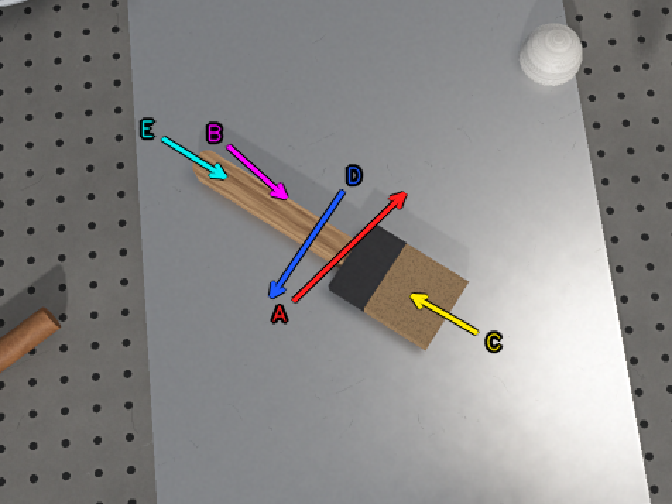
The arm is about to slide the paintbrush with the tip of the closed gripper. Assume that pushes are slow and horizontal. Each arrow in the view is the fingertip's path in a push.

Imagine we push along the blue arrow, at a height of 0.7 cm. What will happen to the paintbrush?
It slides, and turns counterclockwise by about 40° (seen from above).
